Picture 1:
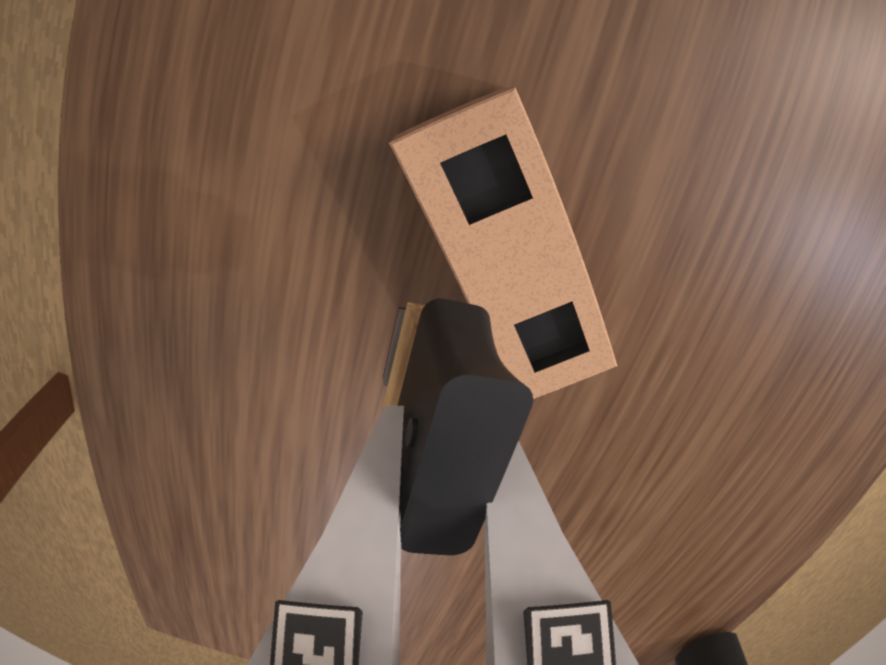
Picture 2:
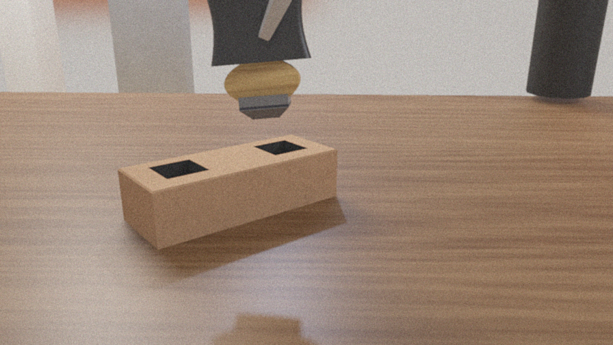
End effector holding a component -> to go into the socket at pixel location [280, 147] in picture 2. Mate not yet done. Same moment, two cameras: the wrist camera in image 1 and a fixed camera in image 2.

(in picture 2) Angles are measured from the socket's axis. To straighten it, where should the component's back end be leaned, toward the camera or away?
It should be leaned toward the camera.
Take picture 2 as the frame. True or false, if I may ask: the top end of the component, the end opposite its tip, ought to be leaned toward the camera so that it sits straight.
True
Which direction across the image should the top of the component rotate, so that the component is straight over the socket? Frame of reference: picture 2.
Right
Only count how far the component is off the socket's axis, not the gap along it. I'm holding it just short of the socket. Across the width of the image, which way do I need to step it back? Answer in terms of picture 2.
To the right.
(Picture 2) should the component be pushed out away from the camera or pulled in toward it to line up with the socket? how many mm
pushed out away from the camera, 51 mm
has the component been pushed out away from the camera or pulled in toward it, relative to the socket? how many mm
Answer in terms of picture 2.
pulled in toward the camera, 51 mm
